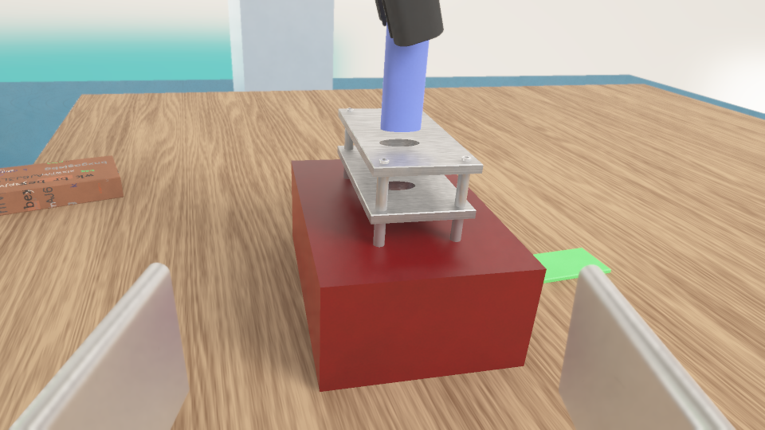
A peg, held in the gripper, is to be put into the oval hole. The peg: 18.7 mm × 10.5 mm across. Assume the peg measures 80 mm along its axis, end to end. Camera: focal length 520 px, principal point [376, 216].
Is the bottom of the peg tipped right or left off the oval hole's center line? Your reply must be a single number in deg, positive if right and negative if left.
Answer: 0
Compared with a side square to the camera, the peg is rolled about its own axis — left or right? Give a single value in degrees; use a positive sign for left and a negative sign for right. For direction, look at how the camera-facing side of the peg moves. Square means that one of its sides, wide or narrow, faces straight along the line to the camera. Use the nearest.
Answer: -17
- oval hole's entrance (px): [399, 142]
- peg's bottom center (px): [400, 128]
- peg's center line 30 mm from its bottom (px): [406, 60]
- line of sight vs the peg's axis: 73 deg
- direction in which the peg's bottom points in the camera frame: [-0.05, 0.90, 0.44]
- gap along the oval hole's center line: 6.6 mm
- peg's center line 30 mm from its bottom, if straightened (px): [406, 60]
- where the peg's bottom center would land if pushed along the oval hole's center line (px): [399, 142]
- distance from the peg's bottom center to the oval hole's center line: 0.1 mm
